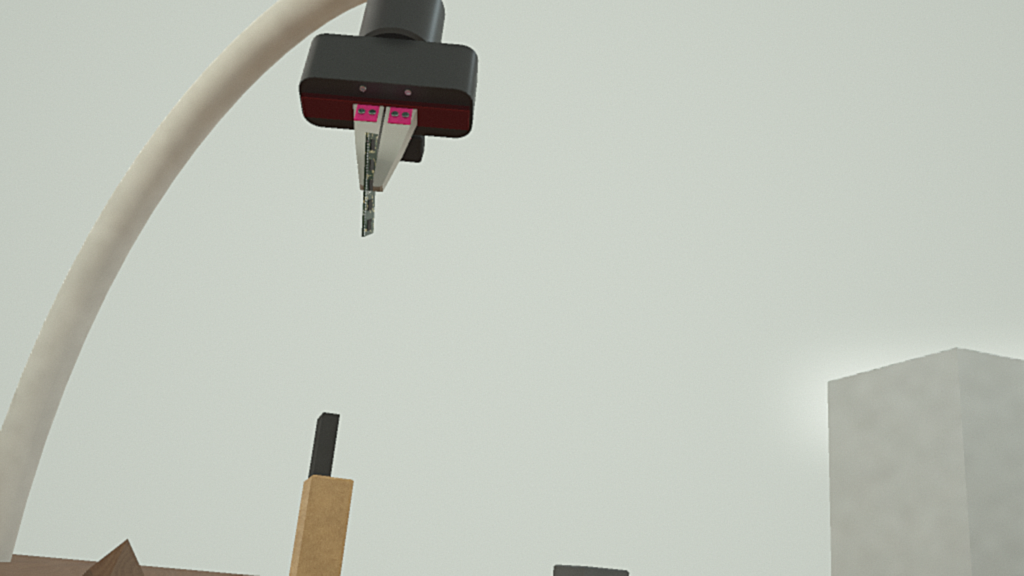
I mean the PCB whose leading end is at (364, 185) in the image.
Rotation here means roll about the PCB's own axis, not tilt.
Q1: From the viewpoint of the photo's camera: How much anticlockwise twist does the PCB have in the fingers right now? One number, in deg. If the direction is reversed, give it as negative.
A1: 1
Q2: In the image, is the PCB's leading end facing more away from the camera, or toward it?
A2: Toward
